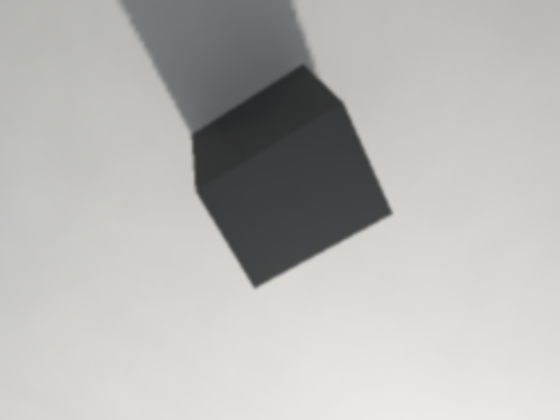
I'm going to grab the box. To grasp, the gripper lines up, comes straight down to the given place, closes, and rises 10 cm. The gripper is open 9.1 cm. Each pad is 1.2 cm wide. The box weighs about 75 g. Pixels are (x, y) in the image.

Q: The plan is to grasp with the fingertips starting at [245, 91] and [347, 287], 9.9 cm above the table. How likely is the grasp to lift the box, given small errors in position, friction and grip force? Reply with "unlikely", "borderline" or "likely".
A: unlikely
